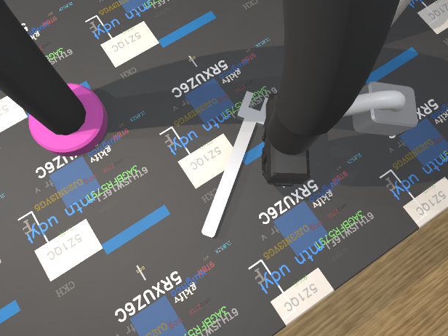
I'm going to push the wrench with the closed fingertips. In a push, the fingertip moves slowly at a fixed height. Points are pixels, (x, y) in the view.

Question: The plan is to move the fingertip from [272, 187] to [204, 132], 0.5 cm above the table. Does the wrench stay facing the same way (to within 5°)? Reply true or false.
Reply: false
